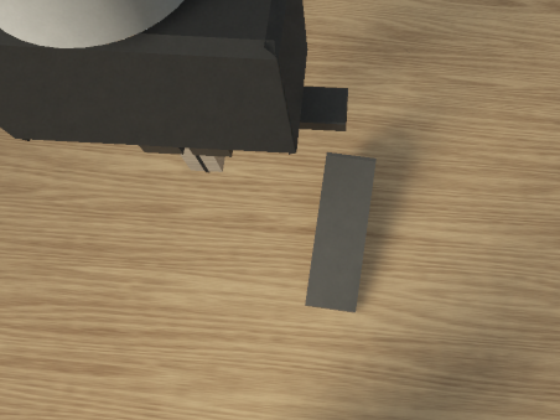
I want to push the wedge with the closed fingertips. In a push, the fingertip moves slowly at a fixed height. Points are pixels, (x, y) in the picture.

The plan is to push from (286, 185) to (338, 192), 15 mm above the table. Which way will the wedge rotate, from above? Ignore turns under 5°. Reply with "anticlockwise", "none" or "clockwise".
clockwise
